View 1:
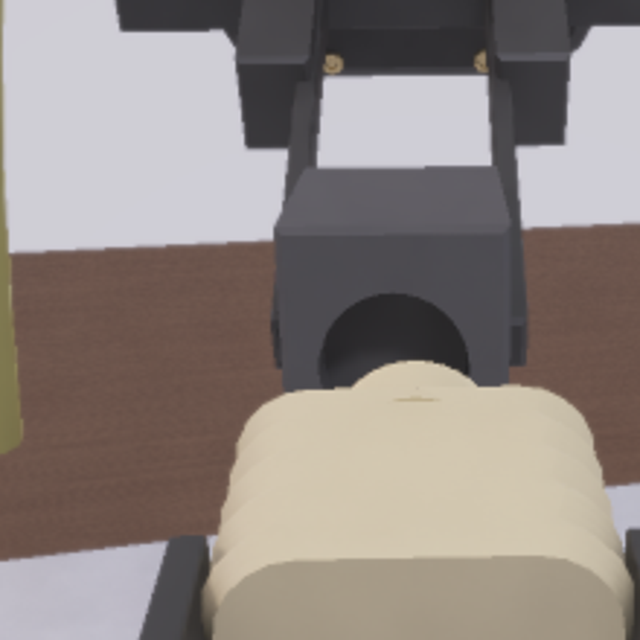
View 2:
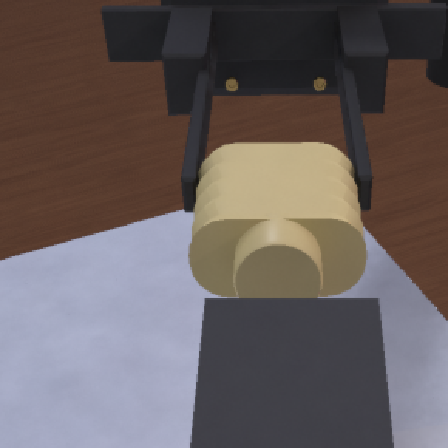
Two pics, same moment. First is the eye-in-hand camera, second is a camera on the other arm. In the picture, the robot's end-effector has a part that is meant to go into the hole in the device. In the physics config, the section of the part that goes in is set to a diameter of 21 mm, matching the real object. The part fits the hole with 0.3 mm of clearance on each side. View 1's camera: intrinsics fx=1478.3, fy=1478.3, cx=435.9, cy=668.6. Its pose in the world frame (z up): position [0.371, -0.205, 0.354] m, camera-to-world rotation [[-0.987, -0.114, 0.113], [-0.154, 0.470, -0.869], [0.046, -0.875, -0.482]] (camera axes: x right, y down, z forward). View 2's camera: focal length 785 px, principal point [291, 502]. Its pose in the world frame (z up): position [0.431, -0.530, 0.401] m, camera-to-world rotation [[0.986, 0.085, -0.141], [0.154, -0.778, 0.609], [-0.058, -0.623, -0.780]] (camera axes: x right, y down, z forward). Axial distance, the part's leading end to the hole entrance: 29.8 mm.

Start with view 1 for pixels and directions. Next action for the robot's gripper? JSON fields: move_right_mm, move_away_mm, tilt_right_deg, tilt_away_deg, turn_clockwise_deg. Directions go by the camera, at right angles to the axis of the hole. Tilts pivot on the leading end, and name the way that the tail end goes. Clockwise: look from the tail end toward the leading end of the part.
{"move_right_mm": -3.5, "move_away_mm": -0.5, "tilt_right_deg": -1, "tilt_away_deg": -5, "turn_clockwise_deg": 0}
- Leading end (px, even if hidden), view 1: [415, 438]
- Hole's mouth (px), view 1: [394, 369]
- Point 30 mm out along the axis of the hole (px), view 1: [388, 433]
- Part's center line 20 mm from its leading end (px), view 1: [416, 506]
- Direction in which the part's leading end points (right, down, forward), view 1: [-0.02, -0.52, 0.85]
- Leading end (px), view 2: [278, 283]
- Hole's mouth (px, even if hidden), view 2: [292, 370]
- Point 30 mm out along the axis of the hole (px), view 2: [292, 280]
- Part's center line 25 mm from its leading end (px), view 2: [277, 227]
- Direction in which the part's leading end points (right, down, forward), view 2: [0.02, 0.75, -0.66]
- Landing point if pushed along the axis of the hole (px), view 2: [276, 373]
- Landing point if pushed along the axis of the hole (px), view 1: [417, 374]
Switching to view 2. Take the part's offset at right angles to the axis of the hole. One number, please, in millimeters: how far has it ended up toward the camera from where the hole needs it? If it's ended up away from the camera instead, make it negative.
-1 mm
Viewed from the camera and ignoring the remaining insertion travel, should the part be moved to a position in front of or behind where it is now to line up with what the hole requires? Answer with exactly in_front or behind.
in_front
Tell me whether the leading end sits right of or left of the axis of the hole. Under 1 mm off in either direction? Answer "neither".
Left
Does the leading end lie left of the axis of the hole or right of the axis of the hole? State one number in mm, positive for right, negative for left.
-3
